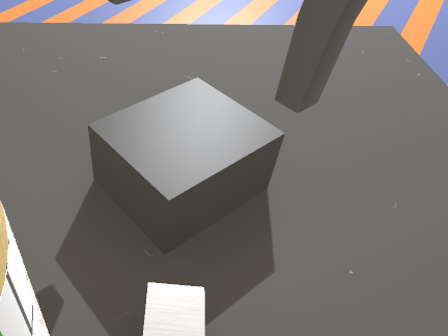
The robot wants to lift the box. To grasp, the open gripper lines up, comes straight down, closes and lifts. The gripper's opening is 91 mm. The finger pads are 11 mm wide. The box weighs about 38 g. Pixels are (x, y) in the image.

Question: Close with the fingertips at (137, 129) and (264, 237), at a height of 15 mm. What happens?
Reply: It's held firmly, and lifts cleanly.
